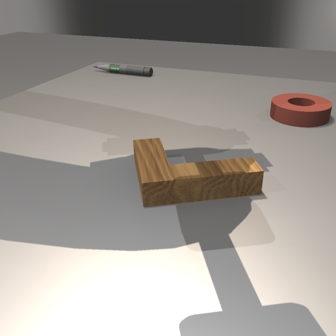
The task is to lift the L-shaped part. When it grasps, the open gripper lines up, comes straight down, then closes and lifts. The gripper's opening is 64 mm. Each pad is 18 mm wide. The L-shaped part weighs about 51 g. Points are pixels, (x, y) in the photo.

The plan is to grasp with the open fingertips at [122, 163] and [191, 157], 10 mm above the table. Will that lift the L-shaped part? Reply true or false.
true
